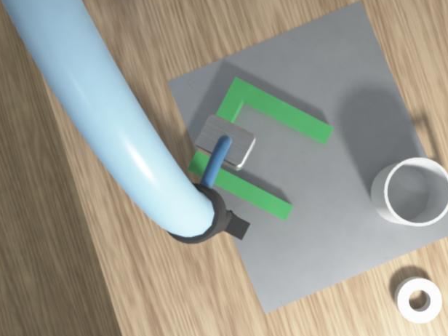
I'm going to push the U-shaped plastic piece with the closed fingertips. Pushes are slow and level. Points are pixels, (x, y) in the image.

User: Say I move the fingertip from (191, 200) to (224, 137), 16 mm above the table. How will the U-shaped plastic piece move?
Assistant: It slides, and turns clockwise by about 15° (seen from above).
